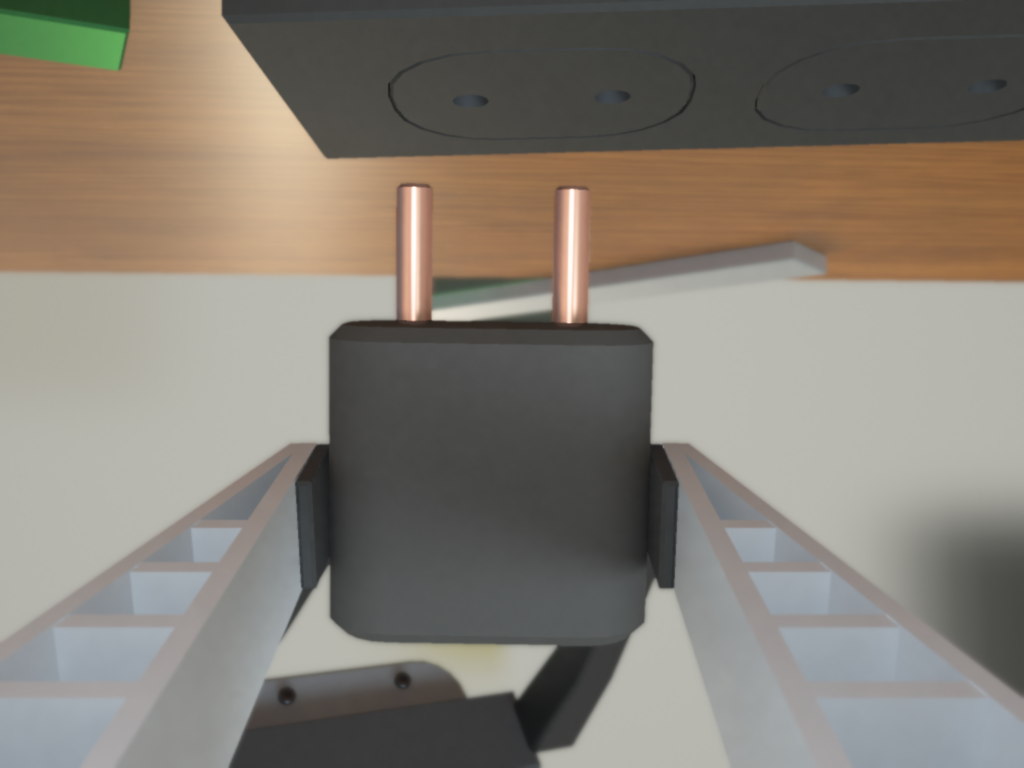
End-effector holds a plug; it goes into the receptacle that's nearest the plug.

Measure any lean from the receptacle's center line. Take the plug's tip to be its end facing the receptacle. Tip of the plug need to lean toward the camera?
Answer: No
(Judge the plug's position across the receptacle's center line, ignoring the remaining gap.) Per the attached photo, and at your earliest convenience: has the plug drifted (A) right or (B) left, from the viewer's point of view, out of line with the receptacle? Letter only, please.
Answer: B
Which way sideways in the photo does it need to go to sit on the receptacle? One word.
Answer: right
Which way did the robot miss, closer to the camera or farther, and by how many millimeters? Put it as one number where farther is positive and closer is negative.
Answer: -13 mm
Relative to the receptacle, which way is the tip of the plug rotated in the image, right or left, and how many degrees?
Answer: Right, 2 degrees
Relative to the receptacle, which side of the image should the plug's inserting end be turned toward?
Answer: Left
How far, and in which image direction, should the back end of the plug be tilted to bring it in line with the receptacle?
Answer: 2° to the right
